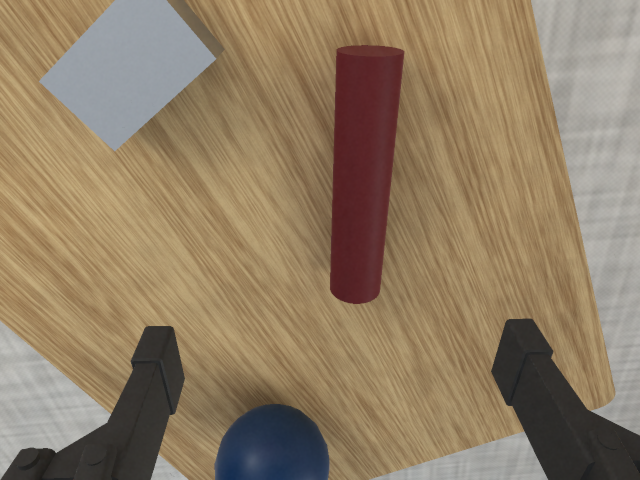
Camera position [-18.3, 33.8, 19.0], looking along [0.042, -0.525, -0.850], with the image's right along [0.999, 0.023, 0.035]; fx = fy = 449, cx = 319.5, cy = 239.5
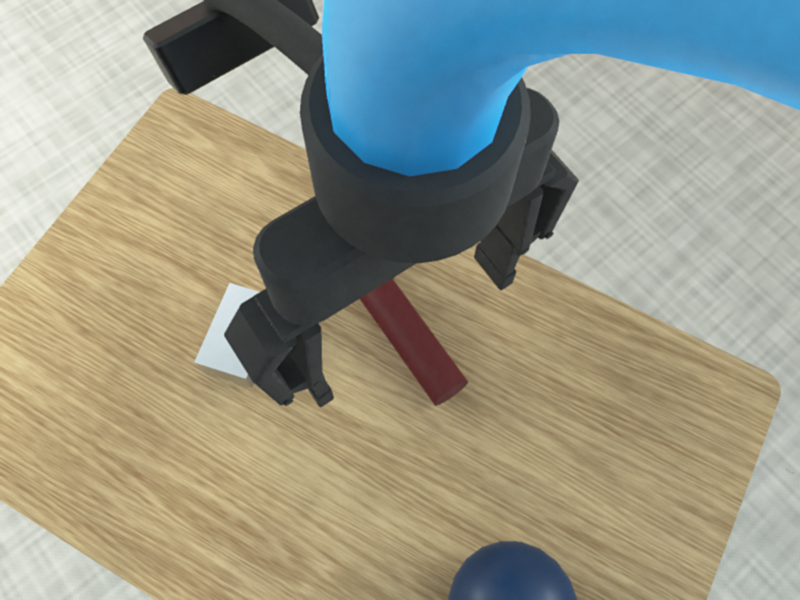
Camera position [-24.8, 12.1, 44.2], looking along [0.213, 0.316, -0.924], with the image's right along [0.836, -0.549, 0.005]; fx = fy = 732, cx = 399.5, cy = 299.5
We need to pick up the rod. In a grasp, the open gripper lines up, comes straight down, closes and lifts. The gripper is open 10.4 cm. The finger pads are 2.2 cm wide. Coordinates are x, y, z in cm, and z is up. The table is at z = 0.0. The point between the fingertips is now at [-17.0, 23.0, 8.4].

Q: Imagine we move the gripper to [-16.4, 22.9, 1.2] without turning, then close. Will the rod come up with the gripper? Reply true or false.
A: true

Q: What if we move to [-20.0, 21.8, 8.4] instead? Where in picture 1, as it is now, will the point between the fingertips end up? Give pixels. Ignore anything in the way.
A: [249, 377]

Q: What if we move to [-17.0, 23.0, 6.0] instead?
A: [335, 303]

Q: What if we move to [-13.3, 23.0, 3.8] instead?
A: [420, 268]

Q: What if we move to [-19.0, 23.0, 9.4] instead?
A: [278, 373]

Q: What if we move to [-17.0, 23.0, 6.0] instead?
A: [335, 303]

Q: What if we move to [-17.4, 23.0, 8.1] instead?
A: [328, 343]

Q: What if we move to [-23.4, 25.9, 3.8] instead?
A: [164, 204]
